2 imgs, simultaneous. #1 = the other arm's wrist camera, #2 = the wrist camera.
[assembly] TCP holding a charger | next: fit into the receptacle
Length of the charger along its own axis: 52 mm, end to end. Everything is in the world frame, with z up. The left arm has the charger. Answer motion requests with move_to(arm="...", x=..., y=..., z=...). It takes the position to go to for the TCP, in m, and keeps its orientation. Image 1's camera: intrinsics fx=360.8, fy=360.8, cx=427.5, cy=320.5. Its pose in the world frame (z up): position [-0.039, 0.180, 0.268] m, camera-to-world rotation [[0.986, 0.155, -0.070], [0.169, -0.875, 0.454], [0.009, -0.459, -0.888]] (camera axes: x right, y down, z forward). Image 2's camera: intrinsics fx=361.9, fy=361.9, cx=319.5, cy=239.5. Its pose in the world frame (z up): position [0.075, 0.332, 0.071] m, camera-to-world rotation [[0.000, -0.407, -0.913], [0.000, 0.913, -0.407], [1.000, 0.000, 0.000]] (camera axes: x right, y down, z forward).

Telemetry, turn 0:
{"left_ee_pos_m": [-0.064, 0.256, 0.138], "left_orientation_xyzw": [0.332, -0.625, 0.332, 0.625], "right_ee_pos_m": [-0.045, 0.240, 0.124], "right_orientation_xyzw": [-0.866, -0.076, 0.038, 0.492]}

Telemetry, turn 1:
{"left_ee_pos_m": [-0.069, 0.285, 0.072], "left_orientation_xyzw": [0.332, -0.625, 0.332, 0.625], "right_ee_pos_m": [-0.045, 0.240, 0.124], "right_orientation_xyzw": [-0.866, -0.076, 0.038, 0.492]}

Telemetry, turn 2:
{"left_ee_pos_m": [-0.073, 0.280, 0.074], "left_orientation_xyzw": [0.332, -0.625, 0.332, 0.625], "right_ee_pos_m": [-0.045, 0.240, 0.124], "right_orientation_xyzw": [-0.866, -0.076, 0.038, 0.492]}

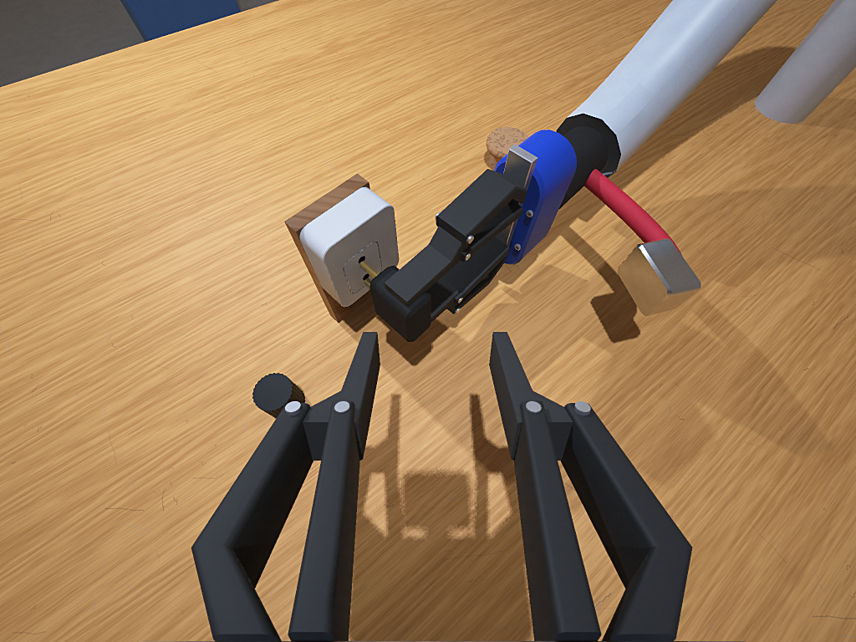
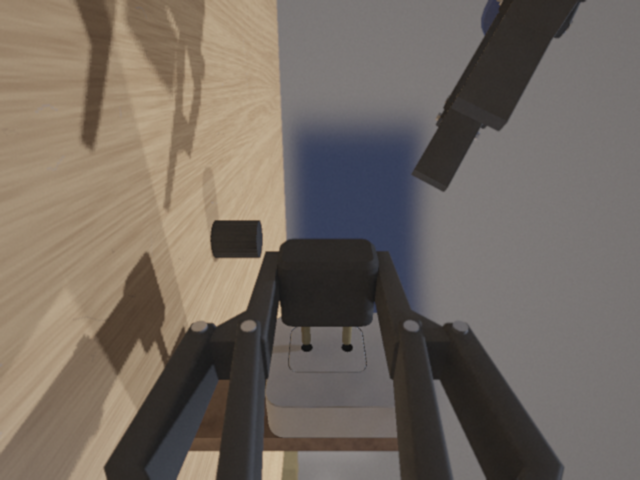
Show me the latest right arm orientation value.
[-0.866, -0.076, 0.038, 0.492]
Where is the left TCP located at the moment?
[-0.073, 0.280, 0.074]
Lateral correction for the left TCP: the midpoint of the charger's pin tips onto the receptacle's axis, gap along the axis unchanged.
move_to(arm="left", x=-0.072, y=0.282, z=0.074)
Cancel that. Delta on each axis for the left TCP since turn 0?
[-0.009, 0.024, -0.064]
